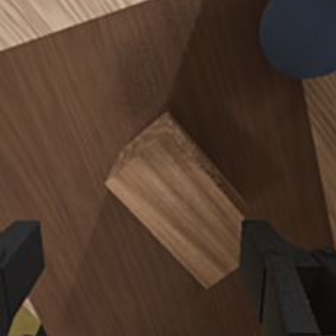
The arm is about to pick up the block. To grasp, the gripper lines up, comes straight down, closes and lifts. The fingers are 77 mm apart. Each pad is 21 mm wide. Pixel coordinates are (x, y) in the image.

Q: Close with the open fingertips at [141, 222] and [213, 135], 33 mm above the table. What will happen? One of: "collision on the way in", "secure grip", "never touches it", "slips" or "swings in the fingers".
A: secure grip
